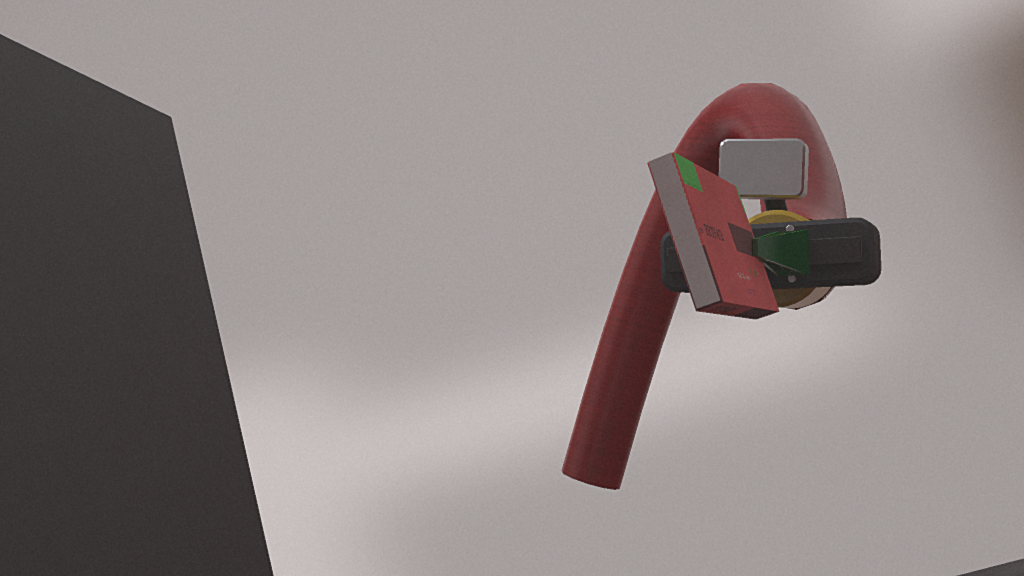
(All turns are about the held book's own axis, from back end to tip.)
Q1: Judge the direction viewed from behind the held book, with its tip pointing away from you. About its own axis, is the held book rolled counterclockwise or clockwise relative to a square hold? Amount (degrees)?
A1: 17° clockwise
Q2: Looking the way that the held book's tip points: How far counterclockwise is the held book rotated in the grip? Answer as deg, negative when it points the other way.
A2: -17
